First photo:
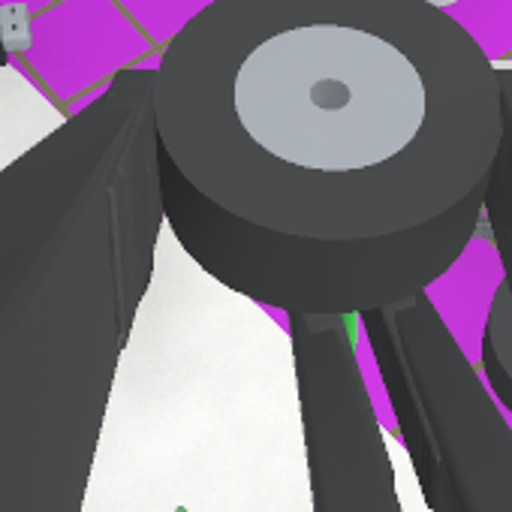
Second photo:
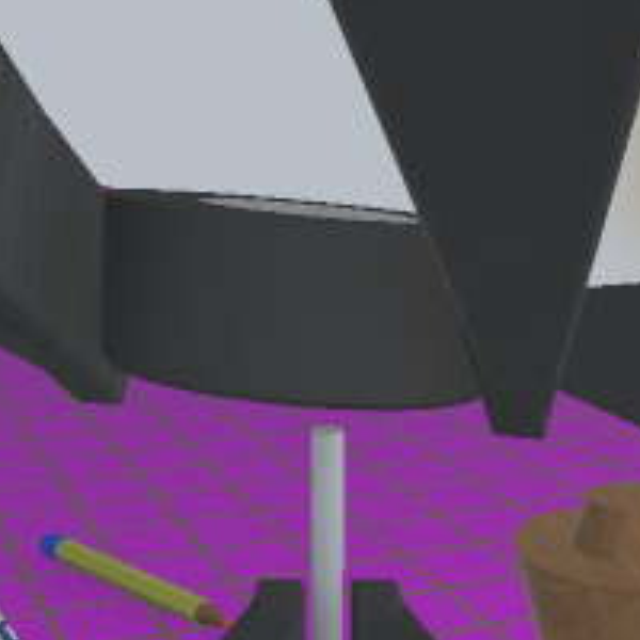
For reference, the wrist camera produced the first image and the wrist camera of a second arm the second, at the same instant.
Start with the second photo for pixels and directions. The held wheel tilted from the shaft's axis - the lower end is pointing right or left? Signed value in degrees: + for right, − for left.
-5
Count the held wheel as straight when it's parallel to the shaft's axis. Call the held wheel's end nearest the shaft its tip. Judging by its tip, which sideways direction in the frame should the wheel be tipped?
Right
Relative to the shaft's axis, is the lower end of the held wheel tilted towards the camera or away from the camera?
Towards
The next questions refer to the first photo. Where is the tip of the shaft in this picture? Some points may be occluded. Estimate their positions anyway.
(342, 191)
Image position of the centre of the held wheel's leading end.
(321, 177)
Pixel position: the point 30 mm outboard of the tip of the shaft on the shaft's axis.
(345, 69)
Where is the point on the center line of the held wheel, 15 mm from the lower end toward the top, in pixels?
(328, 108)
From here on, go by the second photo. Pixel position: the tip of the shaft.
(327, 429)
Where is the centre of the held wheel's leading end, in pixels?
(297, 370)
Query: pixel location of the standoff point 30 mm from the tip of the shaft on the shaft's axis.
(327, 163)
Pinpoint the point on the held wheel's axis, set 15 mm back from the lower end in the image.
(308, 236)
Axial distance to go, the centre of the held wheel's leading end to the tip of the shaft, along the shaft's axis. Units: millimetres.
7 mm
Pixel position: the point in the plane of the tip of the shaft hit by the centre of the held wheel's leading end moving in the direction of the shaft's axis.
(297, 432)
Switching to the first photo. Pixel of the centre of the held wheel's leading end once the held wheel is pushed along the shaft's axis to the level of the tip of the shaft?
(321, 204)
